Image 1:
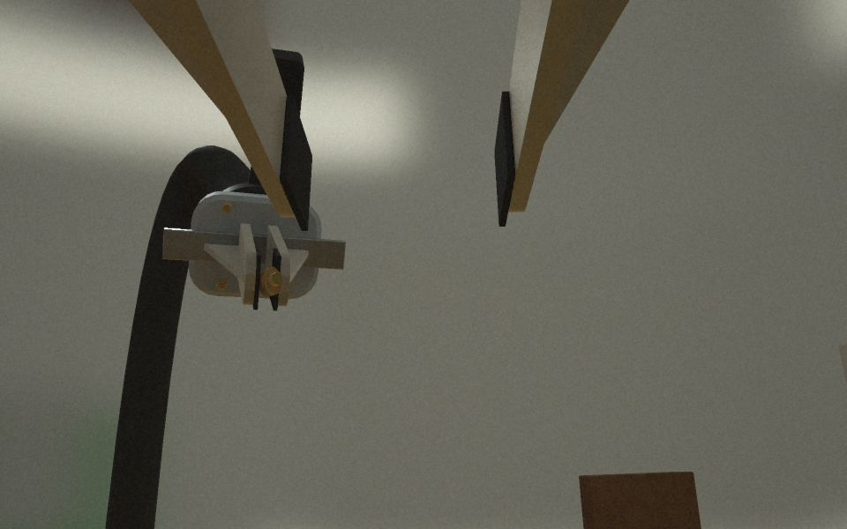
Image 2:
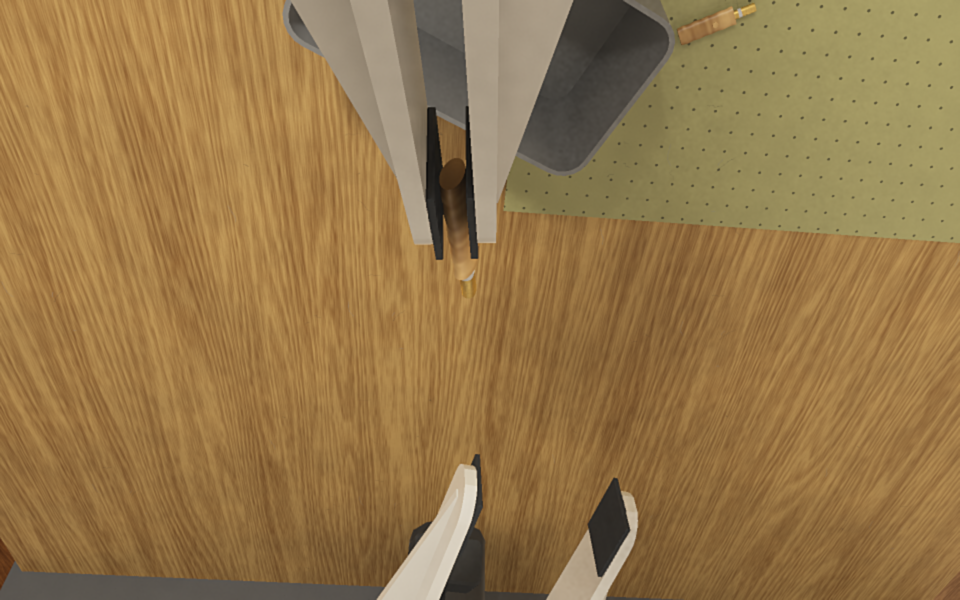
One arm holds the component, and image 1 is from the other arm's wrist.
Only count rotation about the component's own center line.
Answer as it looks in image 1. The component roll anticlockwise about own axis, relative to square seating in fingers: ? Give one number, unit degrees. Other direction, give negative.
13
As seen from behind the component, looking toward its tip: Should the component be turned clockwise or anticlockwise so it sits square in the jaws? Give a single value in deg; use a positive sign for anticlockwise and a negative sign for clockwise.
13
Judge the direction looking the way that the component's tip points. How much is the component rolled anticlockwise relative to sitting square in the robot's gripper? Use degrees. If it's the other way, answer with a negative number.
-13
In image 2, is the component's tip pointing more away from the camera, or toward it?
Away
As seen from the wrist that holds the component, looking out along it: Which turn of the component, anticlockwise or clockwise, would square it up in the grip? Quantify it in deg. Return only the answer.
13 deg anticlockwise
